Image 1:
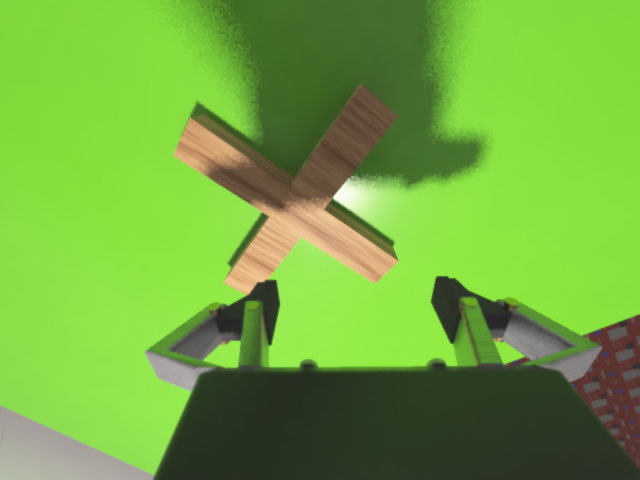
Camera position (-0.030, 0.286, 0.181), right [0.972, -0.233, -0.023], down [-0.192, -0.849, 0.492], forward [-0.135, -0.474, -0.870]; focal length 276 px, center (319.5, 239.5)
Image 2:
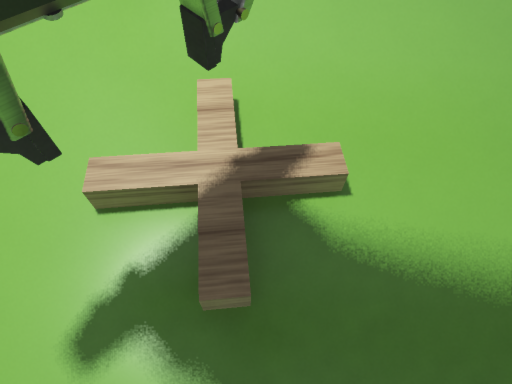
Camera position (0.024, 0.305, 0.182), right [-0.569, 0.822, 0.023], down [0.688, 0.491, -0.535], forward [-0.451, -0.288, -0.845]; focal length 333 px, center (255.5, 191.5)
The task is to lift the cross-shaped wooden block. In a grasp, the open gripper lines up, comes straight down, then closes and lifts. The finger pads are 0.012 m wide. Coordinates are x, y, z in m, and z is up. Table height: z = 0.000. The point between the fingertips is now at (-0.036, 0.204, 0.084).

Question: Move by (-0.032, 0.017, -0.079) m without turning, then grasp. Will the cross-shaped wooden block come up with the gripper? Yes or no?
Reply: Yes

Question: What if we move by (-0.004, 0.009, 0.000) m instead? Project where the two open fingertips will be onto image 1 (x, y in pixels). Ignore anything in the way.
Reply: (263, 277) and (422, 274)

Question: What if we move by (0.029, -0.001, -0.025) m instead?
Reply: (338, 252) and (473, 249)

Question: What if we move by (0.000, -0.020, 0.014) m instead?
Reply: (287, 347) and (445, 346)

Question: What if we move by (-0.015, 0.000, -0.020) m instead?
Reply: (256, 271) and (388, 268)

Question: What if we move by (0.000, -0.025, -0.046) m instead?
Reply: (301, 275) and (410, 273)

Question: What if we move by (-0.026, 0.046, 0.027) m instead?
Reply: (139, 250) and (367, 244)

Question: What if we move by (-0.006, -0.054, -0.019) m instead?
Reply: (300, 340) and (415, 339)

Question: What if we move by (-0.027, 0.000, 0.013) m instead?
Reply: (214, 322) and (377, 320)
